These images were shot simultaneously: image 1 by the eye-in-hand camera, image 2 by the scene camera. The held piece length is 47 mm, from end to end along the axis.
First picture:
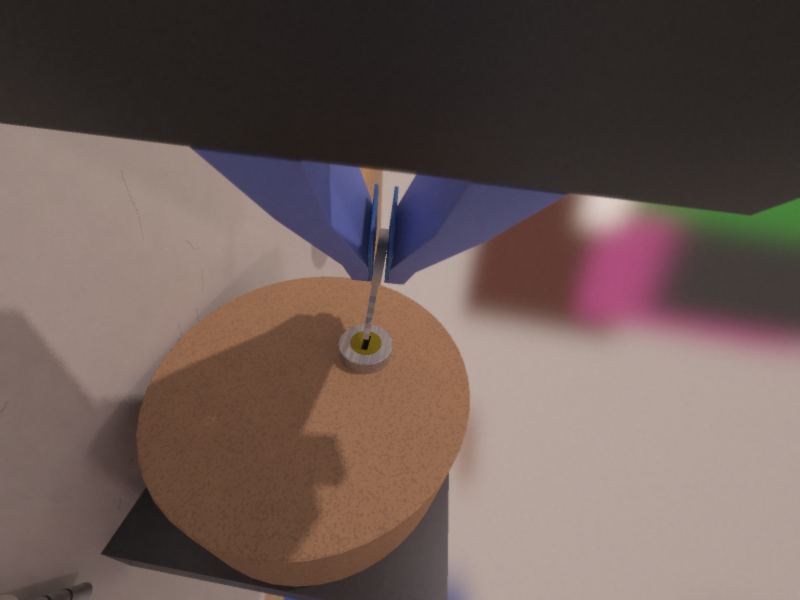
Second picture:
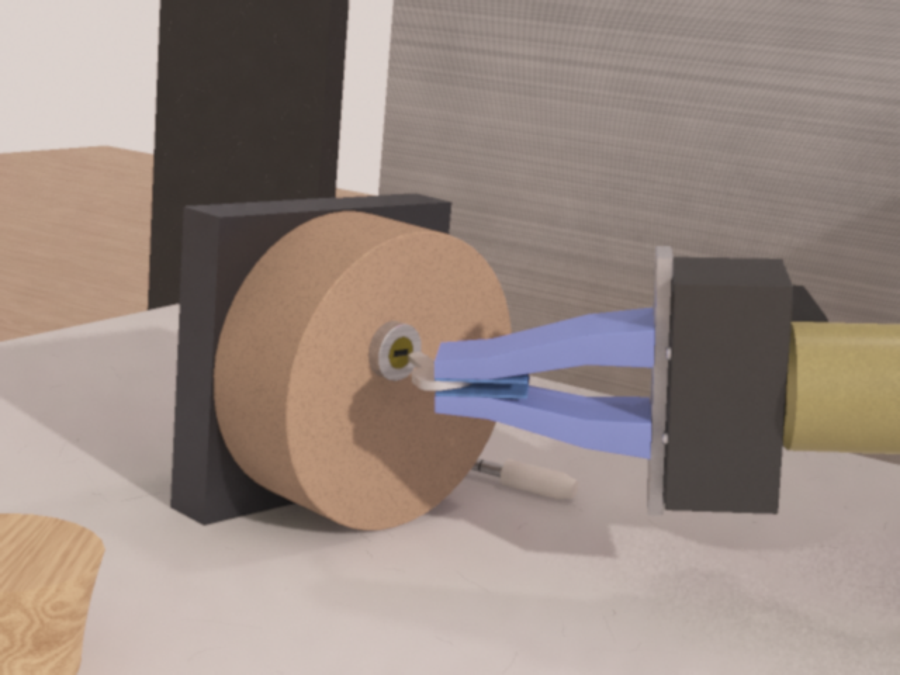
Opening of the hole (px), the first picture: [365, 342]
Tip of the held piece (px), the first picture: [365, 338]
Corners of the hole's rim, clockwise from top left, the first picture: [364, 335], [371, 336], [367, 350], [360, 349]
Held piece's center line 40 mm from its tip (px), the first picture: [381, 245]
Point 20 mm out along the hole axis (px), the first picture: [367, 310]
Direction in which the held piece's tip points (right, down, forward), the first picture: [-0.19, 0.95, 0.24]
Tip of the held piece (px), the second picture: [416, 355]
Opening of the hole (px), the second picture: [400, 352]
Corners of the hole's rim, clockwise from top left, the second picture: [393, 350], [408, 348], [408, 355], [393, 357]
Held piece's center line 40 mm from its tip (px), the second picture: [445, 379]
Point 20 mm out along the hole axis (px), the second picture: [434, 364]
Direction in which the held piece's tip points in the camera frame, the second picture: [-0.31, -0.23, 0.92]
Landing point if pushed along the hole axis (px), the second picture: [405, 351]
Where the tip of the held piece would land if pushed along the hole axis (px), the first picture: [365, 347]
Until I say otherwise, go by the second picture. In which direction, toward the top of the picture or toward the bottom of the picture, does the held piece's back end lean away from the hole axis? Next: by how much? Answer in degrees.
Down, 8 deg
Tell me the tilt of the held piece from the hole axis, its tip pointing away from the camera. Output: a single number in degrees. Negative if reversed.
26
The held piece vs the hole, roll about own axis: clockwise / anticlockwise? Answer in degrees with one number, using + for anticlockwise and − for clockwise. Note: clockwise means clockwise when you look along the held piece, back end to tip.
8
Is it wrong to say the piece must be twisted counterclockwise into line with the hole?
Yes
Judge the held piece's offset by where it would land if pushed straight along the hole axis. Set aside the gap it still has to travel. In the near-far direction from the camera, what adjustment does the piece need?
Move it nearer the camera.
